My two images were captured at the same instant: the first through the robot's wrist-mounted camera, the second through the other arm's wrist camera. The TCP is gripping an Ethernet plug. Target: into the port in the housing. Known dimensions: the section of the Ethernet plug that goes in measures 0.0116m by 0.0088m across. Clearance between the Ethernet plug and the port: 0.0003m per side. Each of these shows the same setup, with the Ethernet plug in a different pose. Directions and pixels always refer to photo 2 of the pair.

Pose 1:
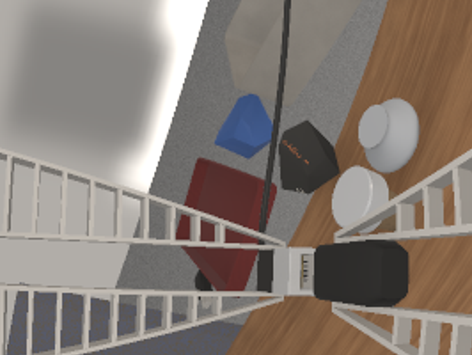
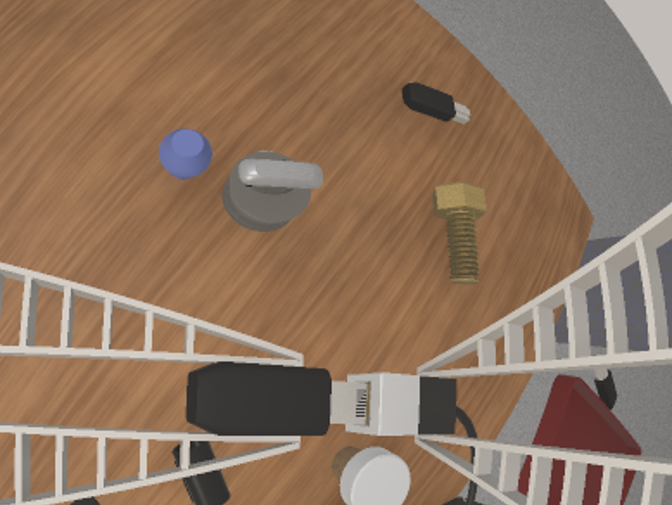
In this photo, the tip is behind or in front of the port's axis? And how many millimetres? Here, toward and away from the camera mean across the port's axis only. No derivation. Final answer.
0.0 mm
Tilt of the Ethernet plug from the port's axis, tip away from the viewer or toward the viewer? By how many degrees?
0.0°
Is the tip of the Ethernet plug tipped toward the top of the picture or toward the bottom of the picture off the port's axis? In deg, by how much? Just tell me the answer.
0.0°
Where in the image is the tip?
(360, 403)

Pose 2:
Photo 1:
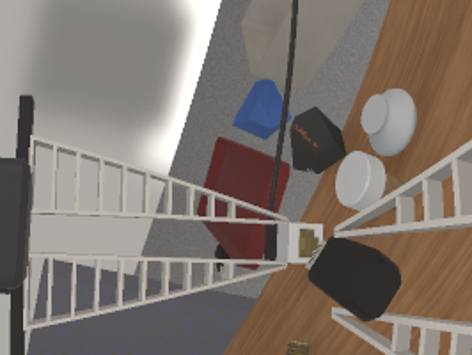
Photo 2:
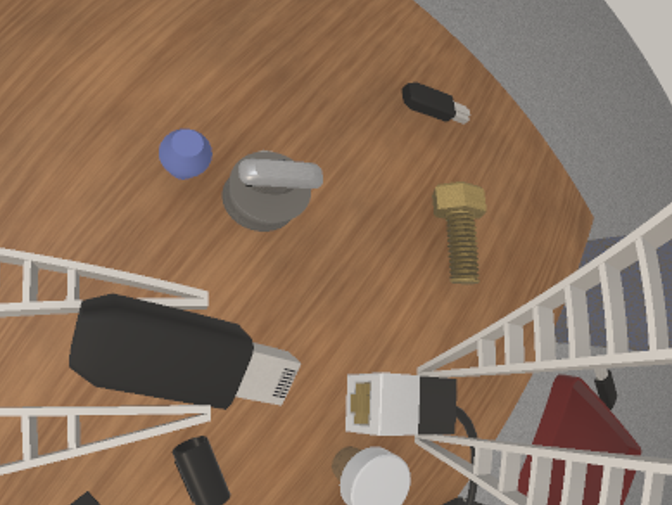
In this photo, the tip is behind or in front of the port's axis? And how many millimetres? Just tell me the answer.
In front, 7.2 mm
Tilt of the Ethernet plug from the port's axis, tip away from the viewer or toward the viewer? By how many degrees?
Away, 6.1°
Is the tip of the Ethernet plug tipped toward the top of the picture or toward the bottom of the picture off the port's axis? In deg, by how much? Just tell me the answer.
Down, 7.5°
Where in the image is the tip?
(286, 378)
